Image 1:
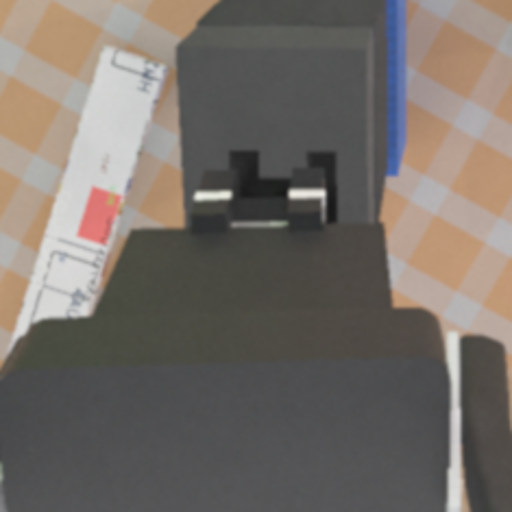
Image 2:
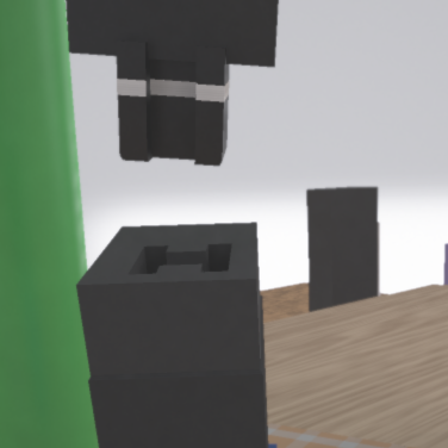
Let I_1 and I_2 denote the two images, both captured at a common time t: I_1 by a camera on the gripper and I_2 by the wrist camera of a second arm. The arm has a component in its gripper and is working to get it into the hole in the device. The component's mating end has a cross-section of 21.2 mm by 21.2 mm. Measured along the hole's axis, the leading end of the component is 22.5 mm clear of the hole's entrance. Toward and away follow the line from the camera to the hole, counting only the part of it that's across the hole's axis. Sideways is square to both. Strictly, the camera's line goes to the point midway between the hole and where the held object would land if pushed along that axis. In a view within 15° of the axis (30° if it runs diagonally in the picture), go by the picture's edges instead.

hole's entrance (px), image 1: x=284, y=201
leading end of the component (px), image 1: x=267, y=222
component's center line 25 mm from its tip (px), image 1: x=258, y=279
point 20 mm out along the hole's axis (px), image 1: x=269, y=239
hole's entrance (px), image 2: x=183, y=257
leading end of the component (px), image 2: x=177, y=155
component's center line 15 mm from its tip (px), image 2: x=177, y=84
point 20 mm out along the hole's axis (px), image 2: x=175, y=170
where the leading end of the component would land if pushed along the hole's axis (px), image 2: x=185, y=252
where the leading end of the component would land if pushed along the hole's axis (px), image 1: x=283, y=181

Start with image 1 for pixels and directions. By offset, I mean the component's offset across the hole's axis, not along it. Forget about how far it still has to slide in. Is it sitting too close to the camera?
Yes

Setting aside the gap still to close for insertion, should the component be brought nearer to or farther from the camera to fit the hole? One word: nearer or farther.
farther

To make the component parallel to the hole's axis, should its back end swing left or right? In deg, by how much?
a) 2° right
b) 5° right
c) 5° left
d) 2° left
c

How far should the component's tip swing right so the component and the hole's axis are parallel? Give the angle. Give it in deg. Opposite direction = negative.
5

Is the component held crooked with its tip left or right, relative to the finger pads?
left

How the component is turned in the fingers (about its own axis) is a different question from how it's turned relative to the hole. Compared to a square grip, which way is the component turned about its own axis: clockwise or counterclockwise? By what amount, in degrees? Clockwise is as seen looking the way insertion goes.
0°

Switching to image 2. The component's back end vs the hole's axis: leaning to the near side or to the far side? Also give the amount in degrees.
1° to the near side

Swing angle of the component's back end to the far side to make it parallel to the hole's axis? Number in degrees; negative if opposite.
1

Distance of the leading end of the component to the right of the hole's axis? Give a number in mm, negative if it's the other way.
0.6

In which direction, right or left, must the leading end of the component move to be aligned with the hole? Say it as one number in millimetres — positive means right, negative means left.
-0.6
